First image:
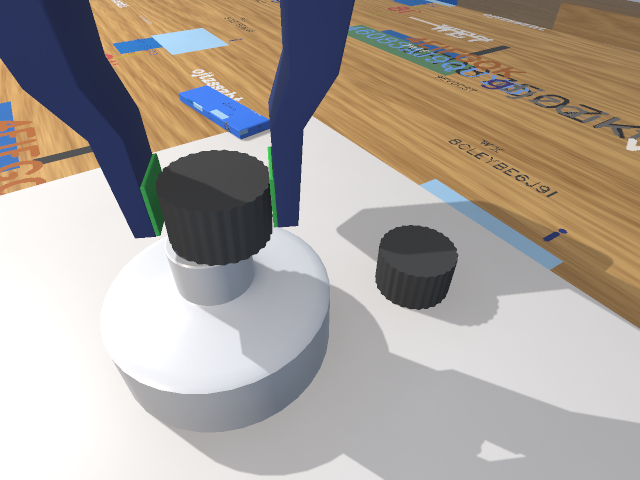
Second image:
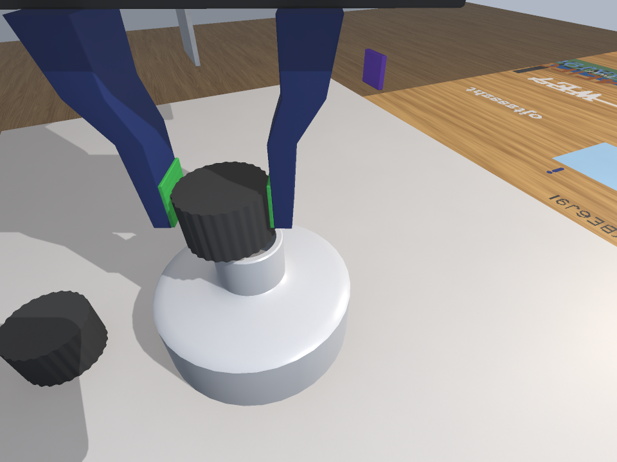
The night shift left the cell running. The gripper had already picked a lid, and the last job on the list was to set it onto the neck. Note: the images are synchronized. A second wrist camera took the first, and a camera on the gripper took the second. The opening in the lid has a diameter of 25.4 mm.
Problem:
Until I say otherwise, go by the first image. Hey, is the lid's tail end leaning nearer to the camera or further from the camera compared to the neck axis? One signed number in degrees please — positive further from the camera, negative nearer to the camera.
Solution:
-1
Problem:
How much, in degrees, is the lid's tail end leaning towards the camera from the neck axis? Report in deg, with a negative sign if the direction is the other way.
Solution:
1
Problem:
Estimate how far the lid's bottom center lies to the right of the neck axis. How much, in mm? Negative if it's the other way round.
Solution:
4.6
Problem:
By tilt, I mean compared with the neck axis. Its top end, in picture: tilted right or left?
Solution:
right
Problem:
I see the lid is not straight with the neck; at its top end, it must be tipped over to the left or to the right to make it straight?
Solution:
It must be tipped to the left.
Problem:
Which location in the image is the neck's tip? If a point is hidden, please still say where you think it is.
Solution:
(207, 238)
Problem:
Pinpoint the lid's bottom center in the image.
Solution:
(221, 229)
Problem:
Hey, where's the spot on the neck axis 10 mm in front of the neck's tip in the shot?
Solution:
(201, 211)
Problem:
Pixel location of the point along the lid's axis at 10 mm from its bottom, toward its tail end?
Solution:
(218, 202)
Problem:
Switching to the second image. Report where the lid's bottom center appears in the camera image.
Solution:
(231, 231)
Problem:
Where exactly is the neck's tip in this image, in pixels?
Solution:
(246, 237)
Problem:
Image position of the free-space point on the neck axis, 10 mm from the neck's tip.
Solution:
(242, 214)
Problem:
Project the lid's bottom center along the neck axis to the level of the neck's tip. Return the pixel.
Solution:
(233, 237)
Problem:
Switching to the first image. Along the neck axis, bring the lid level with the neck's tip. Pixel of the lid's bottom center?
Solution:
(223, 236)
